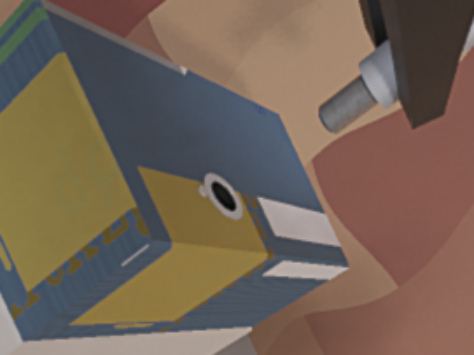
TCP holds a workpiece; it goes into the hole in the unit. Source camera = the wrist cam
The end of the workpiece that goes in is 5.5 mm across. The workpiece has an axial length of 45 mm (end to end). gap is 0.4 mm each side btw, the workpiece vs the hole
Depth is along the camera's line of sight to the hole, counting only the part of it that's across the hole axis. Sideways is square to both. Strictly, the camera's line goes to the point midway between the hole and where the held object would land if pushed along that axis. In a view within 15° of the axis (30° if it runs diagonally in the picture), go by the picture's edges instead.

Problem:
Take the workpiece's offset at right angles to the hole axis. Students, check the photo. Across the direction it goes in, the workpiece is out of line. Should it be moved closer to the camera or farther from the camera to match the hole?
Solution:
Closer
